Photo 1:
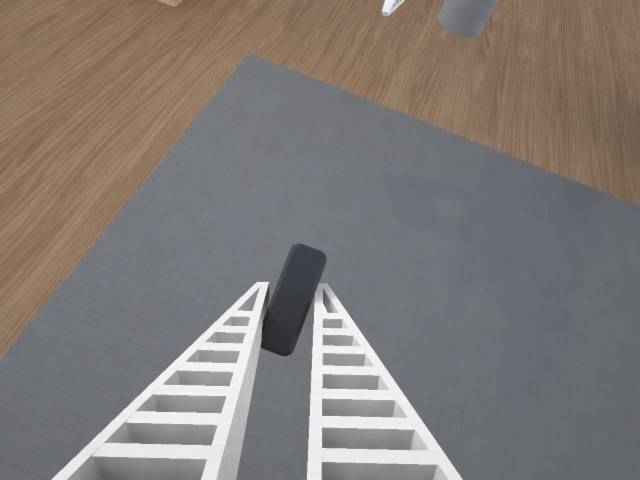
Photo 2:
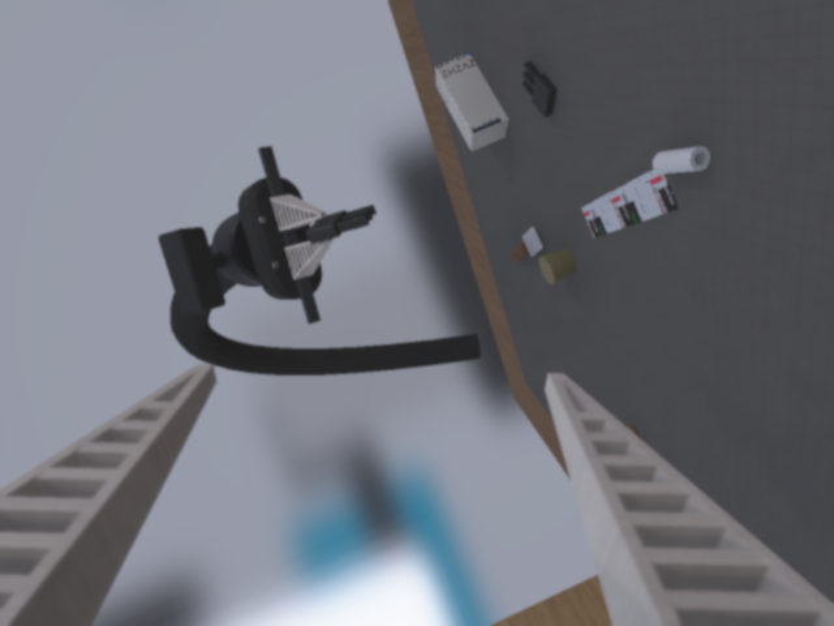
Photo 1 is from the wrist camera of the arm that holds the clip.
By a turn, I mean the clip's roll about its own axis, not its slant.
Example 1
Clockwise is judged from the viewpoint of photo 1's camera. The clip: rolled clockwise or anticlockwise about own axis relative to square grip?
clockwise
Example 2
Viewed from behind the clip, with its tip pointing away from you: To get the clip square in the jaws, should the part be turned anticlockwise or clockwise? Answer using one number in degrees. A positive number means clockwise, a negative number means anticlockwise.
-19
